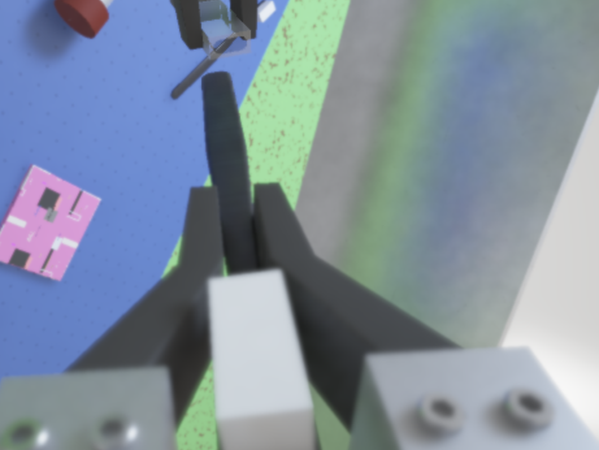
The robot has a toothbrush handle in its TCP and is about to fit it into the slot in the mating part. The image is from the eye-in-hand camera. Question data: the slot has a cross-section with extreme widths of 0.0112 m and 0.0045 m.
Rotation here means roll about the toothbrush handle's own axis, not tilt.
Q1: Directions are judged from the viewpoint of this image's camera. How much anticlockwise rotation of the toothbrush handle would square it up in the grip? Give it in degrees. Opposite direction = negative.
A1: -5.4
